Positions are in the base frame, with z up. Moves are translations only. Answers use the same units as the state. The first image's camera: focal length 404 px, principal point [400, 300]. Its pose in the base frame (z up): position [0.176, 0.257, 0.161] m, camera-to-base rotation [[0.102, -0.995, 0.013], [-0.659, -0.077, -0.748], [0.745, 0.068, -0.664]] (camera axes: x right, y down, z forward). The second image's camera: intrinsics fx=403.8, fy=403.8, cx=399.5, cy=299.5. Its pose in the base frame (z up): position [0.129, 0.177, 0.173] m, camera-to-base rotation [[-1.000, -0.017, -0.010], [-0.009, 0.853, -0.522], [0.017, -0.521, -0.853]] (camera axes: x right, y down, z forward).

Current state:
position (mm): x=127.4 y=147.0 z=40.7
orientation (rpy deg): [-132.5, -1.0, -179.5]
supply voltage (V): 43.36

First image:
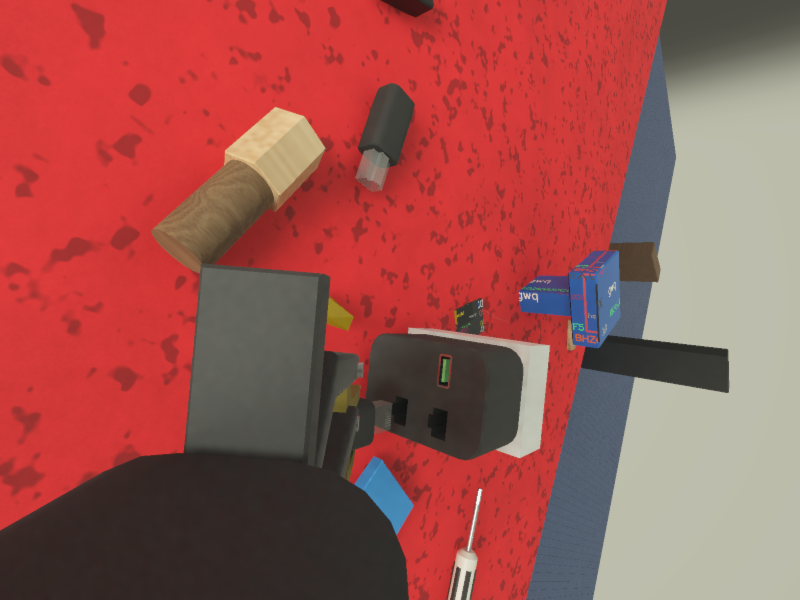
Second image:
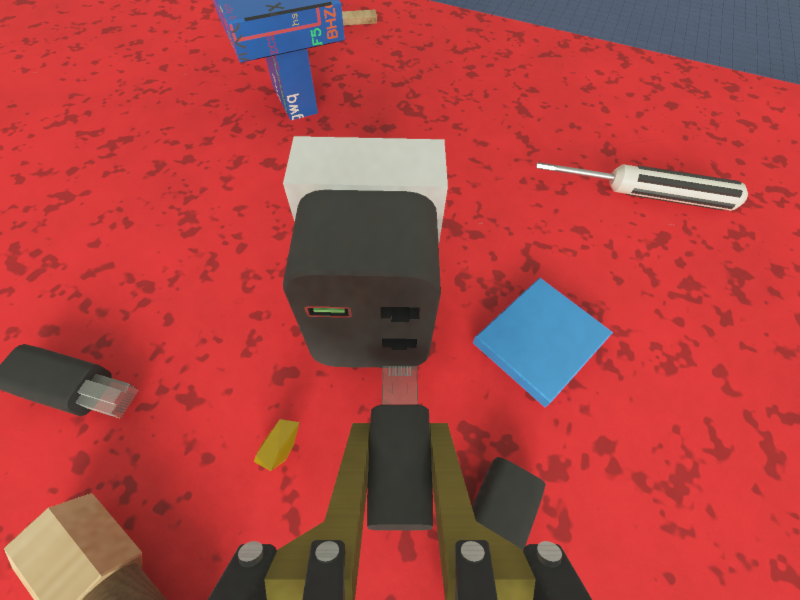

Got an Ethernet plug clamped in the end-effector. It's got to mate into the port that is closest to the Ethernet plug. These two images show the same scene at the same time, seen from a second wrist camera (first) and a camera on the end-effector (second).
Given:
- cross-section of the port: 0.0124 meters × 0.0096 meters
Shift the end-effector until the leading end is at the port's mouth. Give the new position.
x=127.7 y=137.1 z=40.7
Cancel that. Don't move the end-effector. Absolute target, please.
x=127.4 y=147.0 z=40.7
